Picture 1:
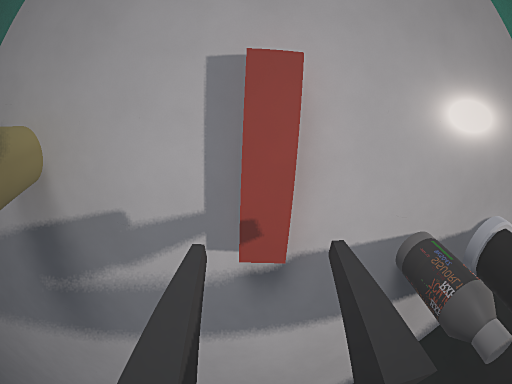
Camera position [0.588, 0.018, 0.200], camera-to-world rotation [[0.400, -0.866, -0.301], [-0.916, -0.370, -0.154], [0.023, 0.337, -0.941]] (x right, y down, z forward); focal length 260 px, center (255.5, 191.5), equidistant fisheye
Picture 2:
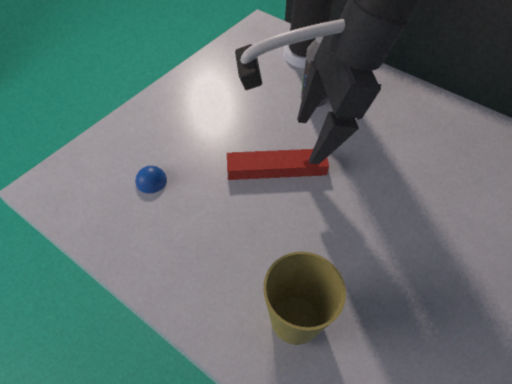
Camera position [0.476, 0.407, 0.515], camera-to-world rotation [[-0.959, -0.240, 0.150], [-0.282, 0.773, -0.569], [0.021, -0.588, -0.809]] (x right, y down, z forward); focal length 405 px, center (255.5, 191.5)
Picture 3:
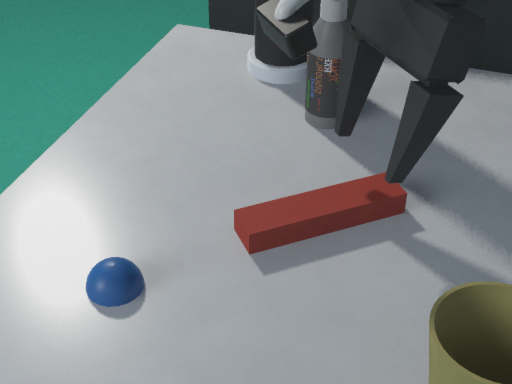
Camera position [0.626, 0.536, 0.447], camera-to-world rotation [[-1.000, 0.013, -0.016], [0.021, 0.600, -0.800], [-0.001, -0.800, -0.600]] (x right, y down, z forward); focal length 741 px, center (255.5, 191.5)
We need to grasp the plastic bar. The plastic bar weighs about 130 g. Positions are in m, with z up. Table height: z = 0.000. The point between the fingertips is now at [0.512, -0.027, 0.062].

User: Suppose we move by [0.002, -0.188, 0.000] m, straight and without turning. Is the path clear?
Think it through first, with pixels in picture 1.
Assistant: Path of the gripper's tip: [268, 250] to [445, 300]
Height above the table: 0.062 m to 0.062 m
After 0.091 m, a finger hits the bottle at [449, 323].
Answer: No
